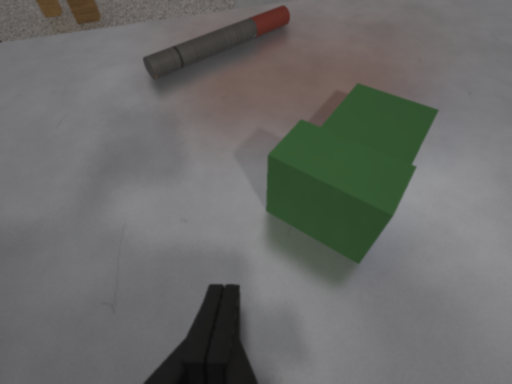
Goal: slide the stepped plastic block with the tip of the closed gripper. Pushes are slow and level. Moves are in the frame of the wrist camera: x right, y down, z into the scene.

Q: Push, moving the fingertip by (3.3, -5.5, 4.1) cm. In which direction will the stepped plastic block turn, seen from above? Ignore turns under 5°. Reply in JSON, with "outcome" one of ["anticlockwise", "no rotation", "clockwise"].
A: {"outcome": "clockwise"}
